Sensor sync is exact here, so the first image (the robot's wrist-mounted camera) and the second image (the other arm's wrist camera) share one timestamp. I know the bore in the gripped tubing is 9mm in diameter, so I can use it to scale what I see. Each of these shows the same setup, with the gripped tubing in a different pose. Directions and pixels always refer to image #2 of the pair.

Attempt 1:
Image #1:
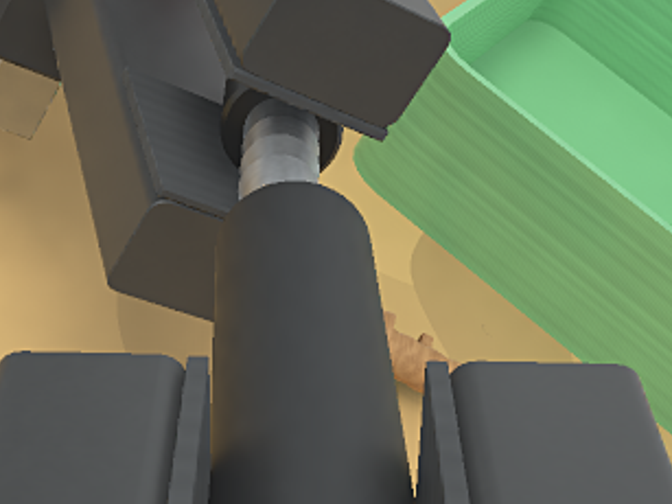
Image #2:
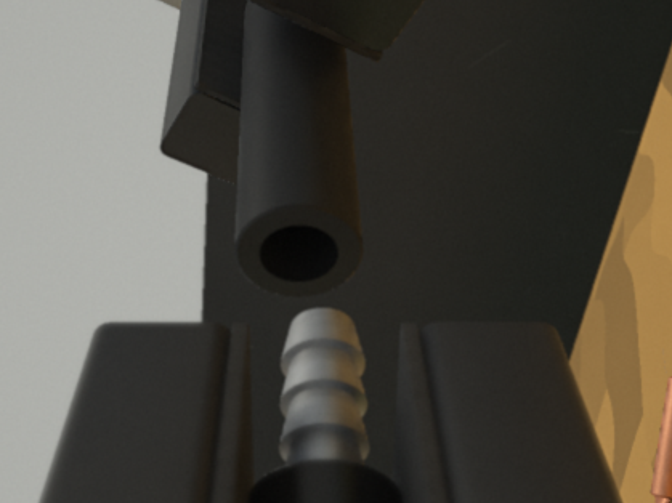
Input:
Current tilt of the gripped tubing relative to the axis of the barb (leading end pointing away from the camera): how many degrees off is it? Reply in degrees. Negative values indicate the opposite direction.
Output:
-2.1

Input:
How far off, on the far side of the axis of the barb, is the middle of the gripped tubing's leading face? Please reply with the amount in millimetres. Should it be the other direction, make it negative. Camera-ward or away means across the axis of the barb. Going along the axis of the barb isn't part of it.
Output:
0.4

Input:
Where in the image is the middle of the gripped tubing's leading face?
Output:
[298, 254]

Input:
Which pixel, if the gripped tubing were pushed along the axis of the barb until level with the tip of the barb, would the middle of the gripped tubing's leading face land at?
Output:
[298, 331]

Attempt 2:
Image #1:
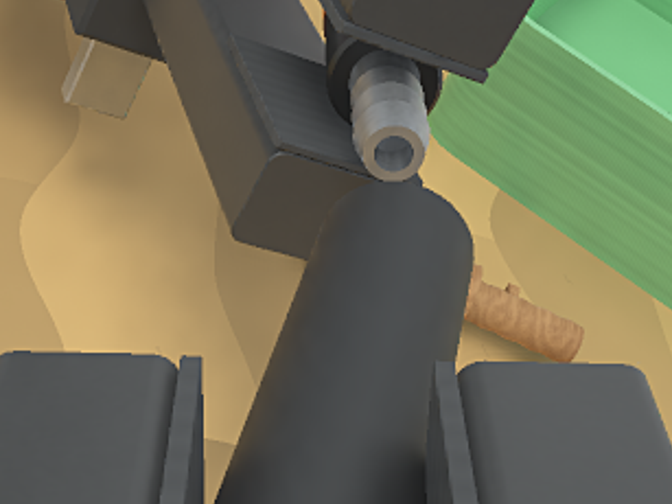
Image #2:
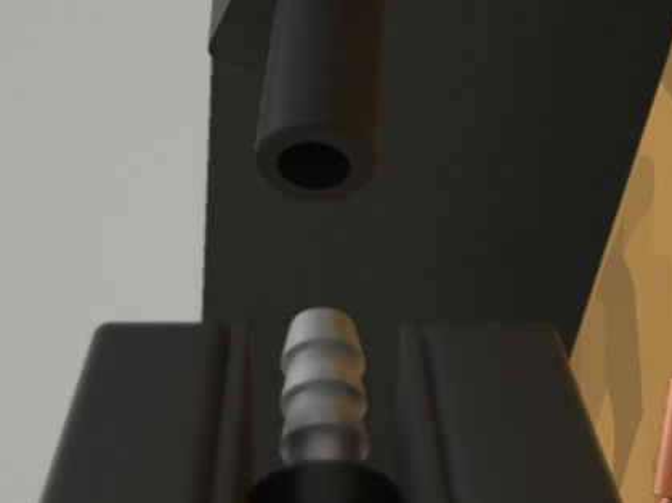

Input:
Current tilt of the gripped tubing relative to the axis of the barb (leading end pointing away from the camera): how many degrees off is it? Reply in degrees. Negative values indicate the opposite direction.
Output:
9.6

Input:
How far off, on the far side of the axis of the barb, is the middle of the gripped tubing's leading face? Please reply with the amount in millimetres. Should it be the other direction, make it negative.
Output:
-1.7

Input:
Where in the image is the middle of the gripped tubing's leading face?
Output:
[313, 166]

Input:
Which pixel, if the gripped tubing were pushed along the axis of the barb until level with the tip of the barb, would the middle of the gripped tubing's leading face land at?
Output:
[314, 318]
